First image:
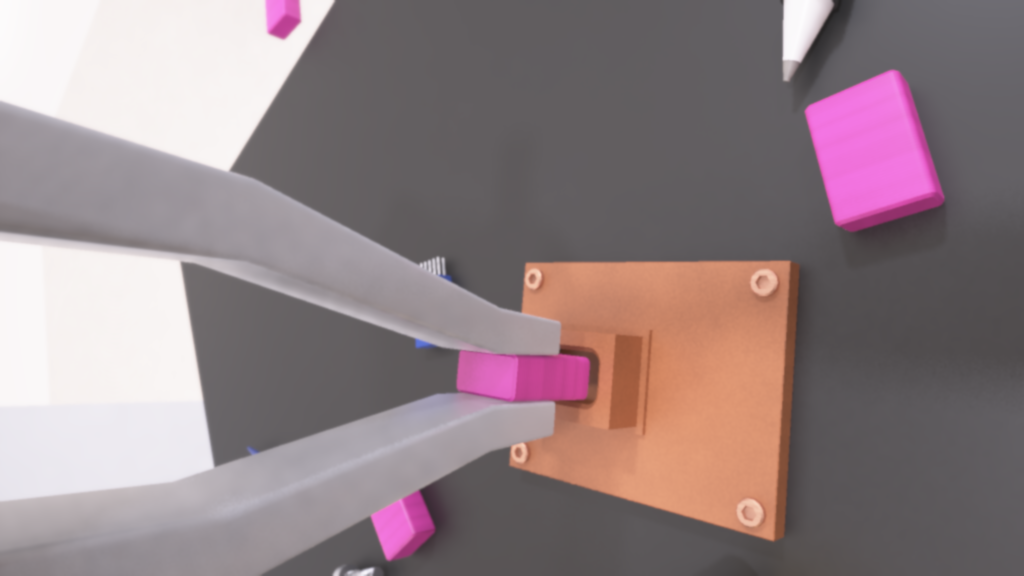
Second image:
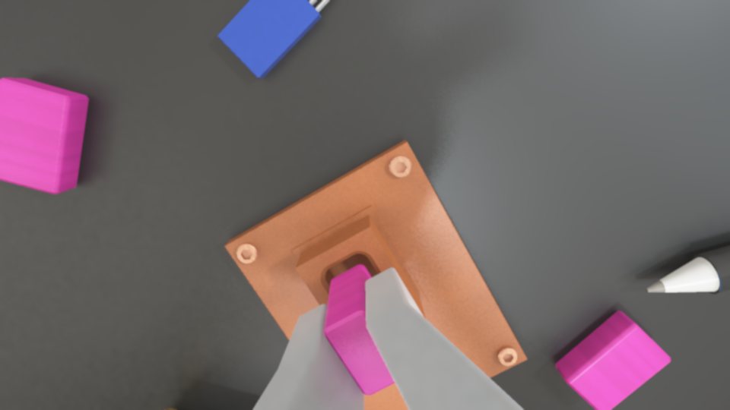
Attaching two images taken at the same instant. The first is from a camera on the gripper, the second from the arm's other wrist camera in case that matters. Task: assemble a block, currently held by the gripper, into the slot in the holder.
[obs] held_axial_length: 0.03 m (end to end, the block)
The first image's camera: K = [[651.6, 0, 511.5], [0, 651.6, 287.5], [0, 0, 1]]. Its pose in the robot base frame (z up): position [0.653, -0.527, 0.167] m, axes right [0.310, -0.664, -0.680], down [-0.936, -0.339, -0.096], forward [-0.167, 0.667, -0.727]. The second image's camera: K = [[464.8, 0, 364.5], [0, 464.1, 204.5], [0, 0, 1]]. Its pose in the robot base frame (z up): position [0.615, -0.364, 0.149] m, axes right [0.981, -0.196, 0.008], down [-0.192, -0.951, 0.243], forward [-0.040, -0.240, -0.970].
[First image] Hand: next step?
It's lined up and straight, so guide it straight in.
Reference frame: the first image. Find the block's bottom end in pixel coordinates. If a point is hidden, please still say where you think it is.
[560, 374]
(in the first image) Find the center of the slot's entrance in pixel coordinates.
[561, 374]
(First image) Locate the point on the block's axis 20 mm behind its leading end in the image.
[511, 374]
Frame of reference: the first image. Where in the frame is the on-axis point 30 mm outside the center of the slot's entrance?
[485, 374]
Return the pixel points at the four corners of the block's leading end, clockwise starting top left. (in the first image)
[536, 354], [589, 360], [586, 397], [533, 388]
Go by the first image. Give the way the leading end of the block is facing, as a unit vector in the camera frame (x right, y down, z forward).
[0.68, 0.11, 0.73]
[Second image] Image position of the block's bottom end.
[363, 298]
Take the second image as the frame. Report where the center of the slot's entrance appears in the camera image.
[361, 295]
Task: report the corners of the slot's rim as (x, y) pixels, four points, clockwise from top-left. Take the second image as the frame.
[320, 274], [363, 251], [402, 315], [360, 336]
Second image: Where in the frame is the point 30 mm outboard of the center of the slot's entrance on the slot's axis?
[362, 350]
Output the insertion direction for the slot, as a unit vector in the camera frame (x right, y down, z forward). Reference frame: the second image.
[-0.01, -0.24, 0.97]
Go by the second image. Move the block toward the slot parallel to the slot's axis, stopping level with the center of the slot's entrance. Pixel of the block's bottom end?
[363, 297]
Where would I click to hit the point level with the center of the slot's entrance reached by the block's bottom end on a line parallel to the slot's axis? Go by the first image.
[563, 374]
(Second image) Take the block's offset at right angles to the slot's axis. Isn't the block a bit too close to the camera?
No
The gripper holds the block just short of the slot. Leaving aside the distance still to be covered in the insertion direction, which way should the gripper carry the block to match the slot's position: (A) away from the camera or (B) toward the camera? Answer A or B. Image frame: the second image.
B
